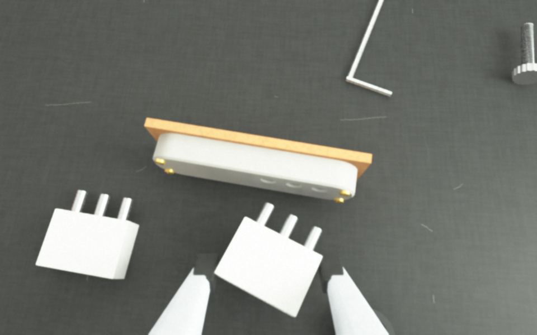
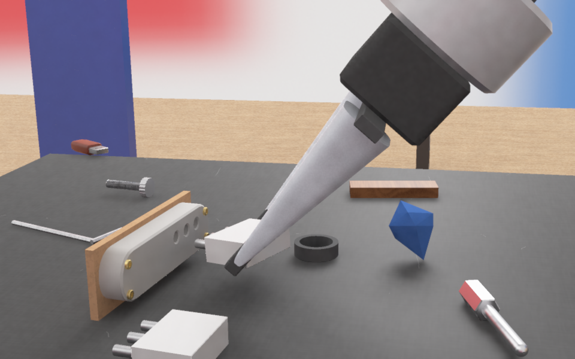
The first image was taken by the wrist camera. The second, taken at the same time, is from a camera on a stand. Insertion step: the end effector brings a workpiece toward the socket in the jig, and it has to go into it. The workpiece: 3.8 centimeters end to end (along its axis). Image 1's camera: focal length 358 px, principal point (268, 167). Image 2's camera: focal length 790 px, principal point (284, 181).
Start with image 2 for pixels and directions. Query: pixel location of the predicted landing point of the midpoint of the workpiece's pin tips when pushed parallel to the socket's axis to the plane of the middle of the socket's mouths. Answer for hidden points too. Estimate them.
(188, 234)
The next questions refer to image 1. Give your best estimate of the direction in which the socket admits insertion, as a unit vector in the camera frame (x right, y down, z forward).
[0.18, -0.94, 0.30]
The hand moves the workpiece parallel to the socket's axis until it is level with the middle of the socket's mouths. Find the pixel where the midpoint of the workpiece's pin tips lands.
(297, 187)
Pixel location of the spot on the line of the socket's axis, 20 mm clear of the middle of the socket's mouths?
(286, 228)
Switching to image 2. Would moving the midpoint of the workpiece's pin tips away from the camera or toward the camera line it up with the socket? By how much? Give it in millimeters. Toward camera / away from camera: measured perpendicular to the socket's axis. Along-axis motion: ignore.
3 mm toward
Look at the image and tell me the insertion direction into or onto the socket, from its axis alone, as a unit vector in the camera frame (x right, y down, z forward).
[-0.94, -0.08, 0.32]
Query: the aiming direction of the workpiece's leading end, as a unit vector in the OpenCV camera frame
[-0.80, -0.07, 0.59]
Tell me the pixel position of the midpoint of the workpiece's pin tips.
(212, 237)
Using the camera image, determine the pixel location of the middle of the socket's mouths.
(186, 230)
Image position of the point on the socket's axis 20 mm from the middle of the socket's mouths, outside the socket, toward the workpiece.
(221, 233)
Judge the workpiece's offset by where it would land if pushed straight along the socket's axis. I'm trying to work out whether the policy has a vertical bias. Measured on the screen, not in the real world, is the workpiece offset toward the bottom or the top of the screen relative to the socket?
Bottom
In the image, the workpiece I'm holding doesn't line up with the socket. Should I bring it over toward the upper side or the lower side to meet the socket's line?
upper
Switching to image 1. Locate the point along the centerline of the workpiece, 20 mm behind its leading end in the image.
(273, 256)
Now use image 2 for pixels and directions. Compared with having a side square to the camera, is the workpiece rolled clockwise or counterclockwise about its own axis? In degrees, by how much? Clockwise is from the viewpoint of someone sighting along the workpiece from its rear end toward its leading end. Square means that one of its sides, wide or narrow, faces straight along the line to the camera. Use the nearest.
22° counterclockwise
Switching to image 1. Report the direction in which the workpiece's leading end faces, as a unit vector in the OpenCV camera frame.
[0.45, -0.82, 0.34]
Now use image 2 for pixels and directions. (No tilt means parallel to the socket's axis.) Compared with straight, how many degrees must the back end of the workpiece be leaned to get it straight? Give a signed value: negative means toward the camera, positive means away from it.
+17°
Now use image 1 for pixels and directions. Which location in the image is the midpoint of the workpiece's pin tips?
(293, 216)
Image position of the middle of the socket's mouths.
(293, 185)
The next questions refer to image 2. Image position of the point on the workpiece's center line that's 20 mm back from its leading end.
(241, 241)
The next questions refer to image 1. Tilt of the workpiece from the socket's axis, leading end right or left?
right
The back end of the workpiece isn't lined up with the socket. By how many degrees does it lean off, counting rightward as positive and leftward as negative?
-17°
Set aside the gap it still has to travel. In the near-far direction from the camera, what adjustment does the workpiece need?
Move it nearer the camera.
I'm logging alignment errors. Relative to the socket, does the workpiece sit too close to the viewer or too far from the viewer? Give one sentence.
It sits too far from the viewer.
